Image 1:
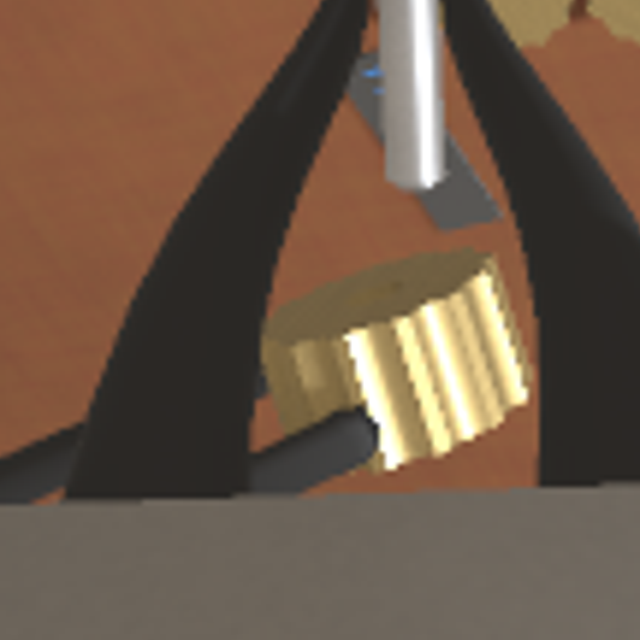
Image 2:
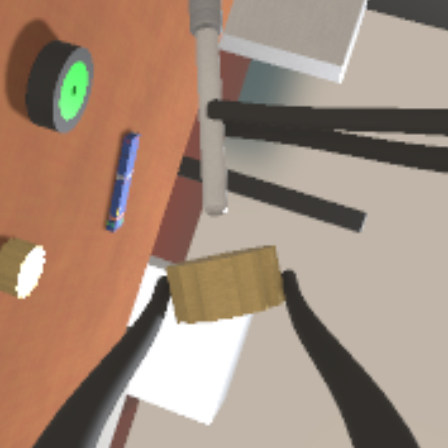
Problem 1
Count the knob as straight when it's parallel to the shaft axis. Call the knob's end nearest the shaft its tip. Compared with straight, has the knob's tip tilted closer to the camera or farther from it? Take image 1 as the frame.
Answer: Farther from the camera.
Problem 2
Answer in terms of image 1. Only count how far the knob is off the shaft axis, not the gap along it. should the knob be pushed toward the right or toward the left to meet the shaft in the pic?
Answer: toward the right
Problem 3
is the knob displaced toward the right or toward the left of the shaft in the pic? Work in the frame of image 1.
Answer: toward the left
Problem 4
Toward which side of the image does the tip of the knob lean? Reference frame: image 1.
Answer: Left
